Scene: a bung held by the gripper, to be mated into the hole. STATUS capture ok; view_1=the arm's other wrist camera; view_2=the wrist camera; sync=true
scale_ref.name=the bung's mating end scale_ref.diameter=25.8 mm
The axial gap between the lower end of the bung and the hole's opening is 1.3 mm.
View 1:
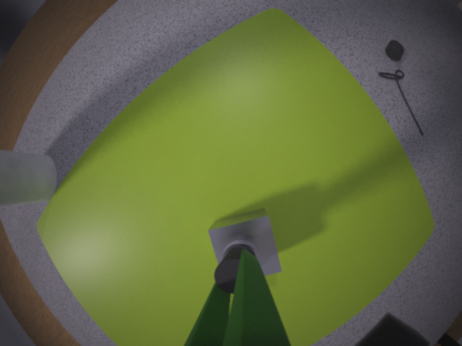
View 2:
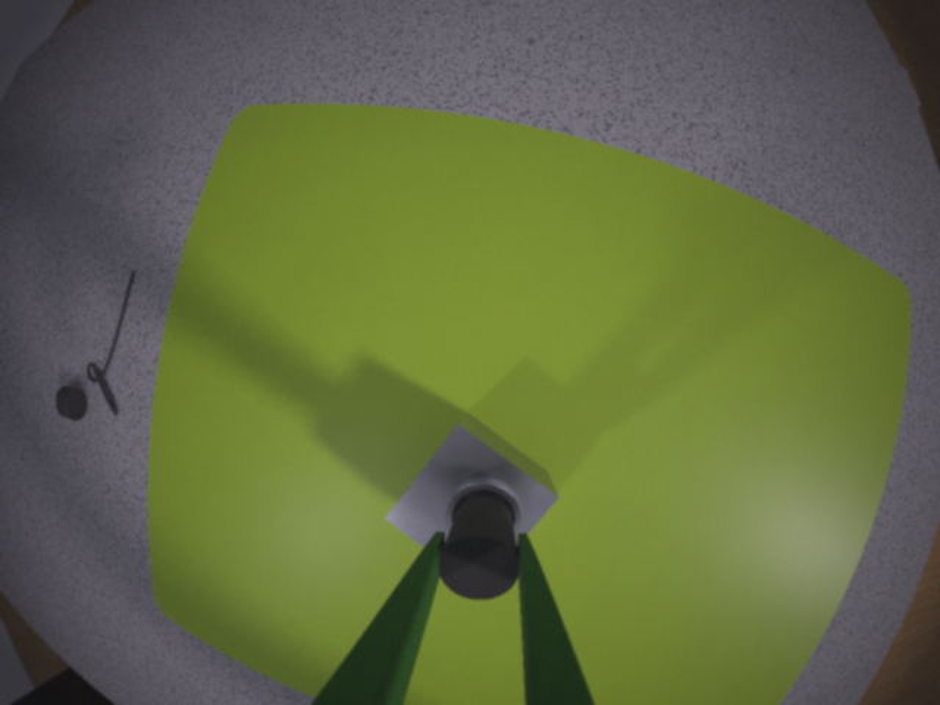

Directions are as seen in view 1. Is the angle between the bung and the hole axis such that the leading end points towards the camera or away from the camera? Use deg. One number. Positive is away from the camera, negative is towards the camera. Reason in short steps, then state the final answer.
If it were straight, the bung would be seen about 24° from end-on
It's seen about 21° from end-on
Its back end leans 24 - 21 = 3° towards the camera, so its leading end points away from the camera
=> 3
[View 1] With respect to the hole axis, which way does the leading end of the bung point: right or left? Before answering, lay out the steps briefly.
Leading end at (239,260)
30 mm back along its center line: (234,274)
If it were straight, that would be at (238,277)
The difference has a component of 3.5 px left
At about 1.44 px/mm, that's 3.5 / 1.44 = 2.4 mm
Its back end leans asin(2.4 / 30) = 5° that way, so its leading end points right
=> right
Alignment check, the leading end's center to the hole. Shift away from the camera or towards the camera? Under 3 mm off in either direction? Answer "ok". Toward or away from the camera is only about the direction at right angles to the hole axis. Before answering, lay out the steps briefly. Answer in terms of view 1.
View 1: leading end at (239,260), hole at (240,260)
View 2: leading end at (483,522), hole at (483,519)
Let g be the gap along the axis, d the offset away from view 1's camera, and s the offset to the right in view 1
s ≈ -1.1 mm
In view 1 it looks 0.1 mm out along the axis: 0.41 g + 0.91 d + 0.01 s = 0.1
In view 2 it looks 1.6 mm out along the axis: 0.38 g - 0.6 d - 0.7 s = 1.6
Solving: g = 1.4 mm, d = -0.5 mm
=> ok
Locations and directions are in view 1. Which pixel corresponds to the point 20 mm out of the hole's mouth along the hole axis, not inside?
(240,270)
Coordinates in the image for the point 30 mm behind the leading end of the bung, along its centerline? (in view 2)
(479,562)
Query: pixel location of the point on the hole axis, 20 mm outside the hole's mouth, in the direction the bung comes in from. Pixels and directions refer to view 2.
(480,538)
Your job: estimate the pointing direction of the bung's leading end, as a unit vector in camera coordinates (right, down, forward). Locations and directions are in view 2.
[0.08, -0.07, 0.99]
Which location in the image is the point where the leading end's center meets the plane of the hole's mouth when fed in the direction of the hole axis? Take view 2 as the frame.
(483,521)
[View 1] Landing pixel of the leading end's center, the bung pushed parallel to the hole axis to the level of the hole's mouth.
(239,259)
